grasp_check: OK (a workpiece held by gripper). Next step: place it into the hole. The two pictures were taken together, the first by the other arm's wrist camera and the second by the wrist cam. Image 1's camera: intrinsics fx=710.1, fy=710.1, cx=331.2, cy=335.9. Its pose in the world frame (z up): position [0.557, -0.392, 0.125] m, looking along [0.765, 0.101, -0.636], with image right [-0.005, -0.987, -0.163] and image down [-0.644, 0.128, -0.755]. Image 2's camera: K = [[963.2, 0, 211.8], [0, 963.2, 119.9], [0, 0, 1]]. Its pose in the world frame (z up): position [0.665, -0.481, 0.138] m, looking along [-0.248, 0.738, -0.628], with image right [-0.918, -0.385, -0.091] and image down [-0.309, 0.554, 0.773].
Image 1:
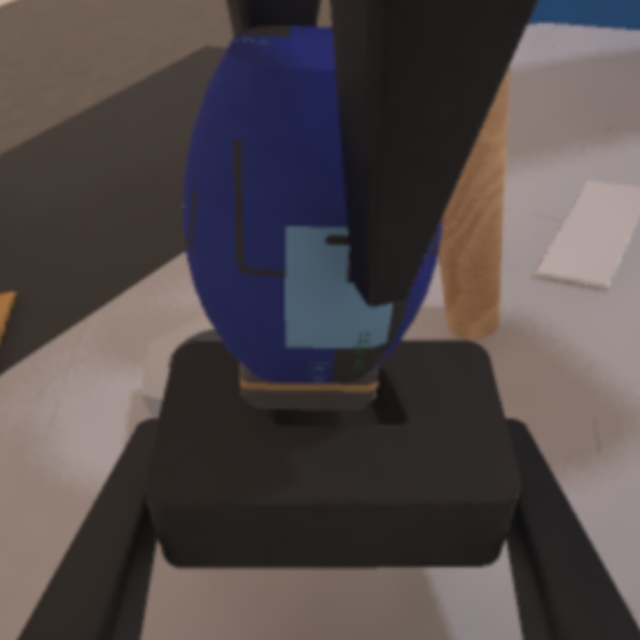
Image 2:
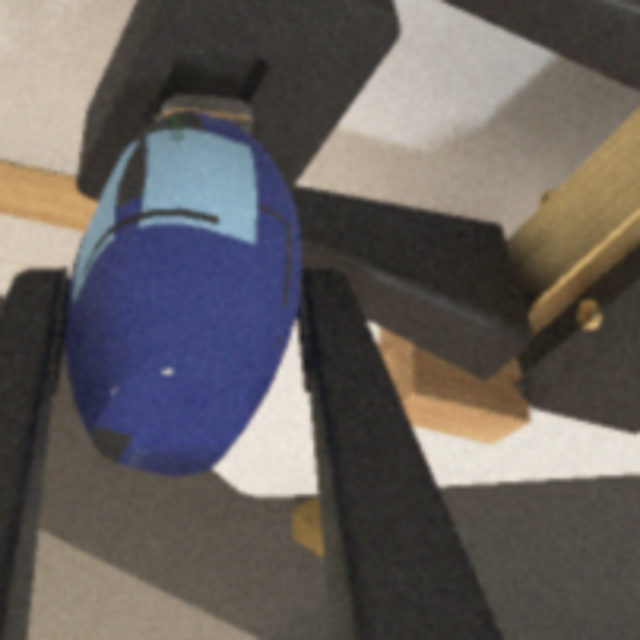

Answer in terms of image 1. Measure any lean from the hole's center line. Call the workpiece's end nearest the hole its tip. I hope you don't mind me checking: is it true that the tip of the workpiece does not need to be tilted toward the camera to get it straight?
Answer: Yes
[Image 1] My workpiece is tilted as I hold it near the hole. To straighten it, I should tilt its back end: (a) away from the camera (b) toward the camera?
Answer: b
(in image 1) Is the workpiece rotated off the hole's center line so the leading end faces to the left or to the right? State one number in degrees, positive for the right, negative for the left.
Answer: -2
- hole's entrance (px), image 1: (340, 390)
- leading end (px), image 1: (308, 385)
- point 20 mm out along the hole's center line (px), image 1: (341, 283)
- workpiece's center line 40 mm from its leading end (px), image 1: (316, 120)
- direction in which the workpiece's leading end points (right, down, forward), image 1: [-0.04, 0.78, 0.62]
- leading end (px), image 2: (192, 132)
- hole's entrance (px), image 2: (203, 101)
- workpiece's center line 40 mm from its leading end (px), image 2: (174, 364)
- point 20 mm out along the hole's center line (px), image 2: (203, 208)
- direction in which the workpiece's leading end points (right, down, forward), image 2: [0.03, -0.63, 0.77]
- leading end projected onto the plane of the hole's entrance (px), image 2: (193, 124)
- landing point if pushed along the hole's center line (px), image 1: (308, 392)
